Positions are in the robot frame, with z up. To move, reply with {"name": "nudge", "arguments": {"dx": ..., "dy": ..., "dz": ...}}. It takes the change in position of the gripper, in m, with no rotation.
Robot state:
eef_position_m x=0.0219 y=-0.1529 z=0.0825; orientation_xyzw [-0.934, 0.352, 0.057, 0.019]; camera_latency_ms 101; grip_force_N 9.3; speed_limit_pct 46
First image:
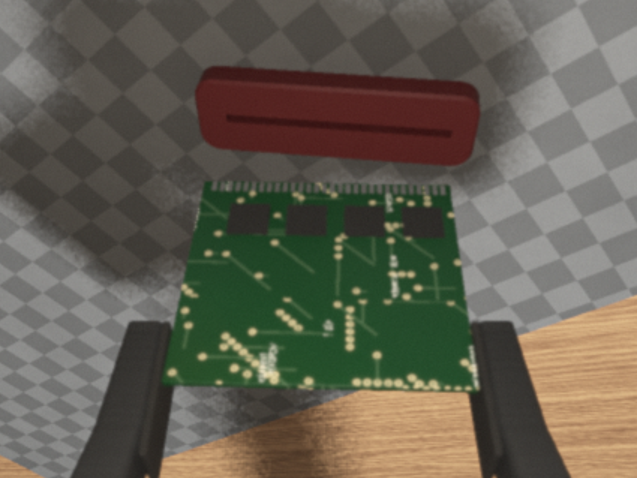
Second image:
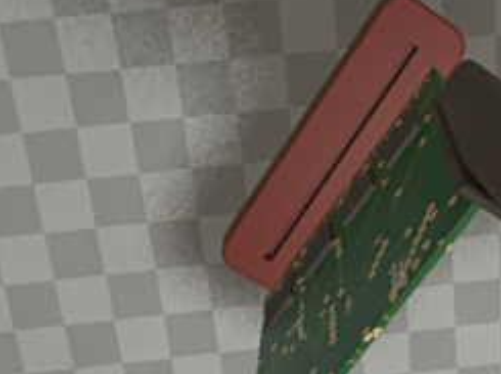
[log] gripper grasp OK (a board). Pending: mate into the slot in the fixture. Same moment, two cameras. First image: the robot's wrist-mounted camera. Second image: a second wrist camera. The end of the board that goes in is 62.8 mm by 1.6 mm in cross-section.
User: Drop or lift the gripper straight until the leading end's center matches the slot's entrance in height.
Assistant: {"name": "nudge", "arguments": {"dx": 0.0000, "dy": 0.0000, "dz": -0.0265}}
